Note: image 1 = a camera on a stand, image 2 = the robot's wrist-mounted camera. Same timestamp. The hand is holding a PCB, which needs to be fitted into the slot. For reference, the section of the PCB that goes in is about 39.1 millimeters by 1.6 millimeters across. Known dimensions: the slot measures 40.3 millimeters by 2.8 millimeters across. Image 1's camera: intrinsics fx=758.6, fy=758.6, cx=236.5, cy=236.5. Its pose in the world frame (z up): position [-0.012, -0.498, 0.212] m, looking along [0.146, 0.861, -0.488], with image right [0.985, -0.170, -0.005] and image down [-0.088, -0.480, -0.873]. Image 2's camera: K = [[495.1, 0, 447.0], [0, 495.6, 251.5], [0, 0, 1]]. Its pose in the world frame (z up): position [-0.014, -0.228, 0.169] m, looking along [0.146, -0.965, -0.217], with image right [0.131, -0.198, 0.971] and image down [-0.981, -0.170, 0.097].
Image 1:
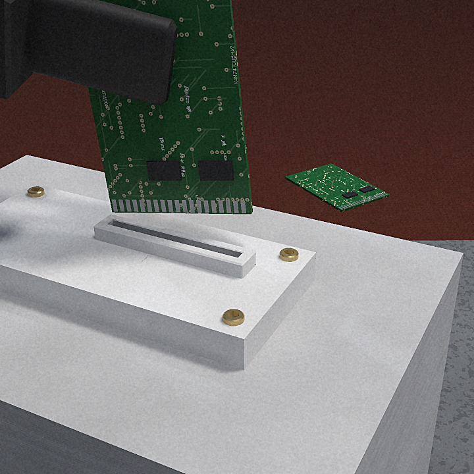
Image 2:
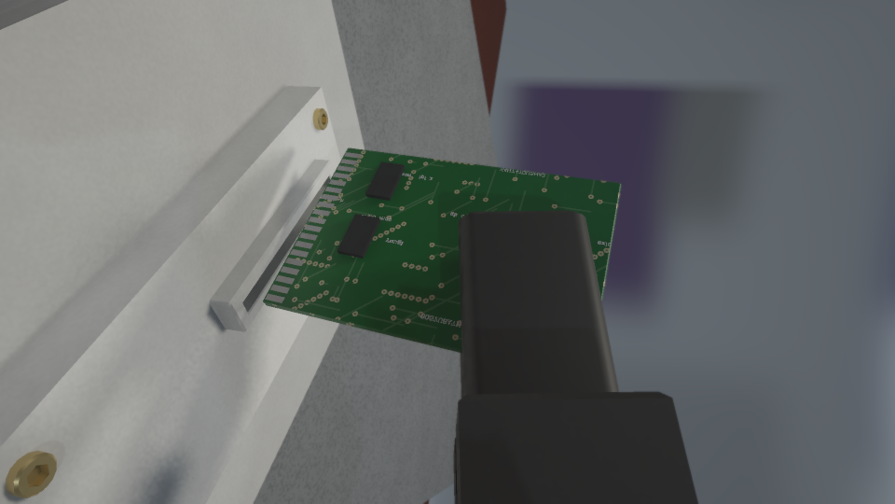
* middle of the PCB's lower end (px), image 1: (181,212)
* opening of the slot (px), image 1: (172,237)
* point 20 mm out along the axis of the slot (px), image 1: (168,168)
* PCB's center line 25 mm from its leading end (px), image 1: (167,123)
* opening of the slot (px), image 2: (294,235)
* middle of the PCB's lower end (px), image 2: (310,219)
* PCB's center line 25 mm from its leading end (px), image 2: (425,240)
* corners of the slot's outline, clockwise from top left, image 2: (329,175), (332,184), (248,312), (243,303)
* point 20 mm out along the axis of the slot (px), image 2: (383,244)
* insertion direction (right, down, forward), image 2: [-0.97, -0.10, 0.22]
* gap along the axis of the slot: 5.1 mm
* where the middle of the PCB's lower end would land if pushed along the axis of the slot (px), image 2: (287,217)
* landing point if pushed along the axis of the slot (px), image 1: (181,229)
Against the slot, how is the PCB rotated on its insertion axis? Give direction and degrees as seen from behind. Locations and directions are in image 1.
Anticlockwise 13°
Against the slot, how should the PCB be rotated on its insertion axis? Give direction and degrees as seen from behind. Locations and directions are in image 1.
Clockwise 13°
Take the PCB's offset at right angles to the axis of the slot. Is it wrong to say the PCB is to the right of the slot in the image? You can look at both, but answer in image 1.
No
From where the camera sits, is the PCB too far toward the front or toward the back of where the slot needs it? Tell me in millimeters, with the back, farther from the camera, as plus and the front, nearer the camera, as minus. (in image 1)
+4.2 mm
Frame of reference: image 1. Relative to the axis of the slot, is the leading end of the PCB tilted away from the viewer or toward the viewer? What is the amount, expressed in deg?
3 deg toward
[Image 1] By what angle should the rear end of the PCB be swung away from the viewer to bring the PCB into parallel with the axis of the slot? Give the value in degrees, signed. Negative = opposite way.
-3
